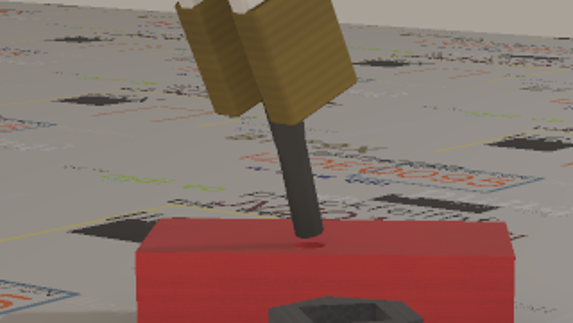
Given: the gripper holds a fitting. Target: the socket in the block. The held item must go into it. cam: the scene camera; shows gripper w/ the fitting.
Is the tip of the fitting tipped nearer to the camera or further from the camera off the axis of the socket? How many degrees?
further, 12°
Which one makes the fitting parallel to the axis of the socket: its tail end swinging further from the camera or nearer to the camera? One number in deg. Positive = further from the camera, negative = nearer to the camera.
12
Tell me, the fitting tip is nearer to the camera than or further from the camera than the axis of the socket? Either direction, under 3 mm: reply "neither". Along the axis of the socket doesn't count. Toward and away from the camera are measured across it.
neither
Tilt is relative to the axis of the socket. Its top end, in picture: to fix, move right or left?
right
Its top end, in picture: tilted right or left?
left
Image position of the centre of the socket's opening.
x=309, y=245
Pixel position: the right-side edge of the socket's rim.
x=325, y=245
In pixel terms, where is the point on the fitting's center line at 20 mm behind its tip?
x=290, y=140
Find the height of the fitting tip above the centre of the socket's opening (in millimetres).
3 mm
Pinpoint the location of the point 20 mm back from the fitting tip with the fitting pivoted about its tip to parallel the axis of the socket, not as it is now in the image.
x=308, y=133
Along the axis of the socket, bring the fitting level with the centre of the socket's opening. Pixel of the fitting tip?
x=309, y=244
